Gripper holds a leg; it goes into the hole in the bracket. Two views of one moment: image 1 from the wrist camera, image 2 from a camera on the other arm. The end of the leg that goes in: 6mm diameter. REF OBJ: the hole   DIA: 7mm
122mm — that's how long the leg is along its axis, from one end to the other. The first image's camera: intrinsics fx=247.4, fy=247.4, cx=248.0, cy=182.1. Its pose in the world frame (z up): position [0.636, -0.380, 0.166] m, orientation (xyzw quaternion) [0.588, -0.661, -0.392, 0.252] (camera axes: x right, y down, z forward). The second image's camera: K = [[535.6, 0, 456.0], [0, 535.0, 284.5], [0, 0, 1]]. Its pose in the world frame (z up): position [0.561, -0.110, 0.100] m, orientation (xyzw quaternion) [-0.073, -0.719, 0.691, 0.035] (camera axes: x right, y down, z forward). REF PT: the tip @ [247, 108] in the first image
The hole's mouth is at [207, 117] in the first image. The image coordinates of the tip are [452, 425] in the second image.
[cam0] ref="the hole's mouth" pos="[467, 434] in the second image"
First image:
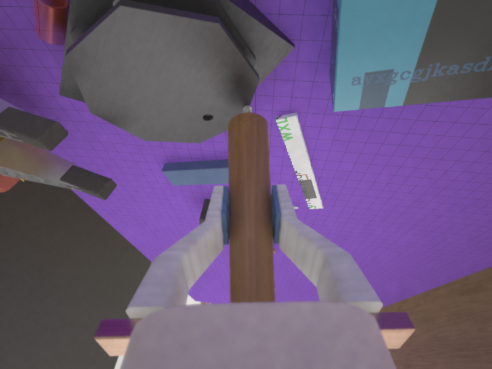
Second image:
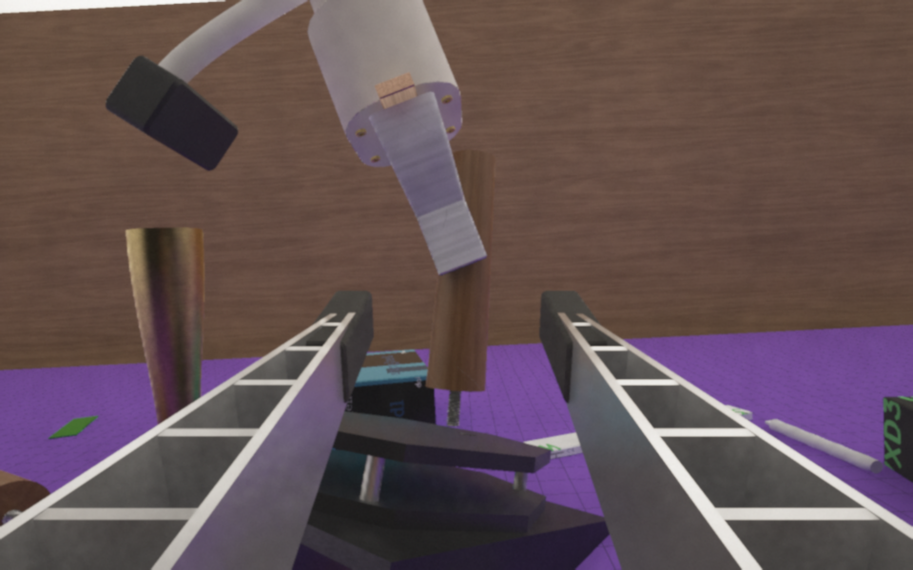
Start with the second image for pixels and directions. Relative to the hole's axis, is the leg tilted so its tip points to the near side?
No
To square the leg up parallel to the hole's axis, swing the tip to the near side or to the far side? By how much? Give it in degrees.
Near side, 6°
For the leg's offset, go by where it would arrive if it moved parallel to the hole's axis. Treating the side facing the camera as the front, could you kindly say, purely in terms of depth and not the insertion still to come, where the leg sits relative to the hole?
Behind it
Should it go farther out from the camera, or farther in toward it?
Farther in toward the camera, 28.3 mm.
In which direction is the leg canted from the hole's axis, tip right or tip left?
Right
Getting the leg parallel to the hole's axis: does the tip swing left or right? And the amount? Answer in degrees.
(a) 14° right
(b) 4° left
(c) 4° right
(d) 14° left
b
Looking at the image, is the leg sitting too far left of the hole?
Yes
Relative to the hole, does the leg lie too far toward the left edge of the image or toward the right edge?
It lies too far toward the left edge.
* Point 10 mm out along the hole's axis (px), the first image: [208, 129]
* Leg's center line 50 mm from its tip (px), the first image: [249, 171]
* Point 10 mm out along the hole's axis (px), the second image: [471, 408]
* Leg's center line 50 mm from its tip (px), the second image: [461, 312]
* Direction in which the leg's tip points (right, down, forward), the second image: [-0.08, 0.99, -0.10]
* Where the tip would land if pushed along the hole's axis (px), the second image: [452, 427]
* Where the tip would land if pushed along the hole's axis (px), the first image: [247, 107]
